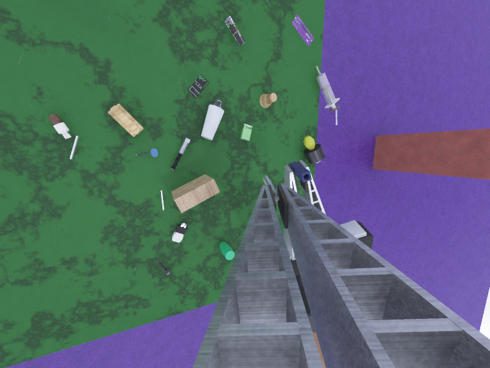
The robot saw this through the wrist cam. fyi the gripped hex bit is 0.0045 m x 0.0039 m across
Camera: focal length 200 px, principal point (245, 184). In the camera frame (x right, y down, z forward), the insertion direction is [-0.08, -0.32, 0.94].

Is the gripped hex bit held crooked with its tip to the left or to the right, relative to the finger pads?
Left
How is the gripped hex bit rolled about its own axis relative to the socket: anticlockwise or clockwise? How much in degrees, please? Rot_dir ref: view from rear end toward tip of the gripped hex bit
Hard to tell from this view: probably between 34 deg clockwise and 10 deg anticlockwise. A closer look or another angle would help.
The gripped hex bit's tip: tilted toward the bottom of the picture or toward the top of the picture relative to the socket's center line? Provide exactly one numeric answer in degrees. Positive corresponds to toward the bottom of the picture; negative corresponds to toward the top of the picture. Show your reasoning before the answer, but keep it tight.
Tip at (265, 177)
30 mm back along its center line: (273, 192)
If it were straight, that would be at (273, 191)
The difference has a component of 0.9 px toward the bottom of the picture
At about 1.46 px/mm, that's 0.9 / 1.46 = 0.6 mm
Its rear end leans asin(0.6 / 30) = 1° that way, so its tip points toward the top of the picture
So: -1
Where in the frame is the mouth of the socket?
(306, 176)
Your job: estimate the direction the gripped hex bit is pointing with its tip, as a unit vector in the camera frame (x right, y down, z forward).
[-0.07, -0.34, 0.94]
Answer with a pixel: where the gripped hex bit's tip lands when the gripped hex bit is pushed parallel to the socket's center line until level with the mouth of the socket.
(265, 177)
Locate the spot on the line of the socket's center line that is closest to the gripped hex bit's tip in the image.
(306, 176)
